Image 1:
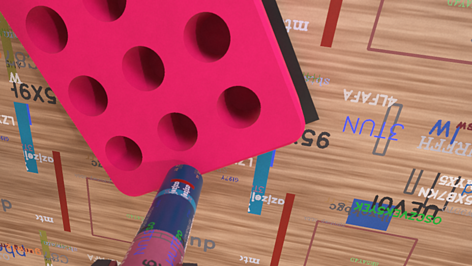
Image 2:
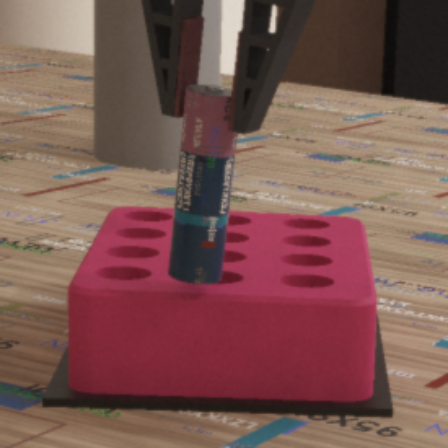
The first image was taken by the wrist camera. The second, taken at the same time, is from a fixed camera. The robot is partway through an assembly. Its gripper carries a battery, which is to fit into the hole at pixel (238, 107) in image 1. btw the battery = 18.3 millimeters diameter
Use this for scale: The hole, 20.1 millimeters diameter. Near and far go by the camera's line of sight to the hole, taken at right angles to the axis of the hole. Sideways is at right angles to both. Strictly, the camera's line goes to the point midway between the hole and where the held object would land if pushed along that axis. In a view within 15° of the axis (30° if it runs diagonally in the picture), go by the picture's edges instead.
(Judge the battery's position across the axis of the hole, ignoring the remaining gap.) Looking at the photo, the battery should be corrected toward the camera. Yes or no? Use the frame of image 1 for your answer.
Yes
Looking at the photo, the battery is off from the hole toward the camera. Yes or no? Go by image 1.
No
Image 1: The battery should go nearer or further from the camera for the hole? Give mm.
Nearer, 44.2 mm.
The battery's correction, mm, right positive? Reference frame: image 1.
6.5 mm
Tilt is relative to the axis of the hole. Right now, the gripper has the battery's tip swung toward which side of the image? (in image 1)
Left
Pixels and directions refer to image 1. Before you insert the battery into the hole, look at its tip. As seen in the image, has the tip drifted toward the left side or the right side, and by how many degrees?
The left side, 5 degrees
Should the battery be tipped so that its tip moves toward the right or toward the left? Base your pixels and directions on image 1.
Its tip should move toward the right.
